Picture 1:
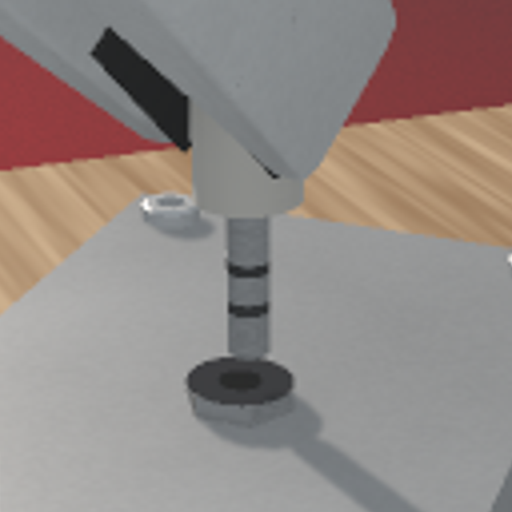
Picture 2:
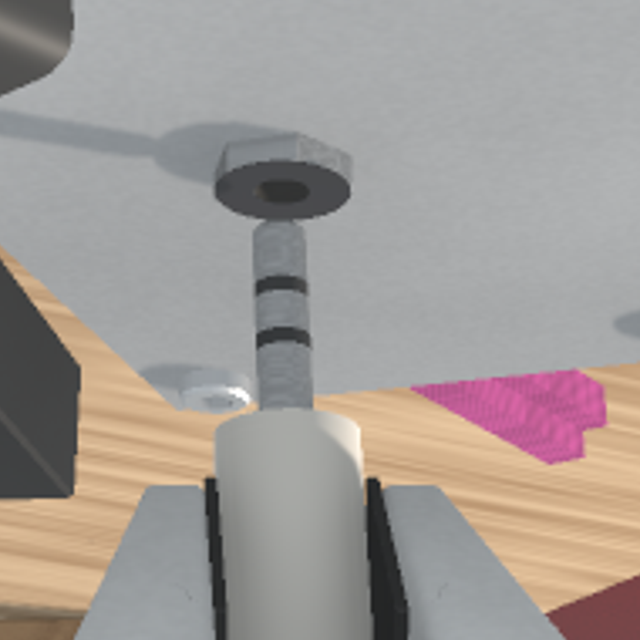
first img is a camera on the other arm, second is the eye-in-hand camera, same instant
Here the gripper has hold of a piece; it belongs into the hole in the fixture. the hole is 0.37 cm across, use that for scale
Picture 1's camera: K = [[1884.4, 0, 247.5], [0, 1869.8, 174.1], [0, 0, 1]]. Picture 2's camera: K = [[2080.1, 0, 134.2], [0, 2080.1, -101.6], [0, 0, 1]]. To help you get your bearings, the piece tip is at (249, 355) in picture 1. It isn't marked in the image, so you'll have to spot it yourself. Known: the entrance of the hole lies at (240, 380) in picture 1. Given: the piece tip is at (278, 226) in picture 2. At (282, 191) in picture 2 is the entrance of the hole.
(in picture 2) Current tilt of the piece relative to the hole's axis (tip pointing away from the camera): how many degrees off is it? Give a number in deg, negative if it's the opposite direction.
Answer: 0
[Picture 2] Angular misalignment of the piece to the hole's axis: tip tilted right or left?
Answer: left
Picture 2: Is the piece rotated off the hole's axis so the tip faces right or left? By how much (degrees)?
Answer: left, 2 degrees
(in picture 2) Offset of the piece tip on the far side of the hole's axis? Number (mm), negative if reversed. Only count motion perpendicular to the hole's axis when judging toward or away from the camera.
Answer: +0.8
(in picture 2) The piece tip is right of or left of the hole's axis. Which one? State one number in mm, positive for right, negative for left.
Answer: -0.3
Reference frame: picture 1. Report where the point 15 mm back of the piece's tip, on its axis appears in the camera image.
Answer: (247, 187)
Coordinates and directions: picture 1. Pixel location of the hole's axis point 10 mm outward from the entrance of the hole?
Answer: (242, 271)
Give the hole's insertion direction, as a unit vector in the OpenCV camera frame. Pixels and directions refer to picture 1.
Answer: [-0.02, 0.94, 0.35]
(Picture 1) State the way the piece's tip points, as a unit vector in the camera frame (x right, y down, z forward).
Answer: [0.01, 0.94, 0.33]
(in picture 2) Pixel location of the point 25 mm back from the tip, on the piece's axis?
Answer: (294, 614)
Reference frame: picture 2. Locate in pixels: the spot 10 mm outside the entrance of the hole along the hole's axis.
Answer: (282, 334)
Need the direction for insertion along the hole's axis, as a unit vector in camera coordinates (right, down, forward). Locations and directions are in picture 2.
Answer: [0.04, -0.83, 0.55]
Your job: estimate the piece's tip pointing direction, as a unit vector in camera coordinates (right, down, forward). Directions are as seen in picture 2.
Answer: [0.00, -0.83, 0.55]
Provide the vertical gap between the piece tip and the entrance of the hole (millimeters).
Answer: 2.2 mm
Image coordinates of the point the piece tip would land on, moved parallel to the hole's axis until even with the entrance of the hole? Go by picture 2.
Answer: (278, 196)
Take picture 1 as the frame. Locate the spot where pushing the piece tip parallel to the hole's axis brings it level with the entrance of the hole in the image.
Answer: (248, 378)
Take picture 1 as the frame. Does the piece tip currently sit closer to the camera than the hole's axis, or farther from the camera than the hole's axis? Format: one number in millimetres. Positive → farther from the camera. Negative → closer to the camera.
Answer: +0.4
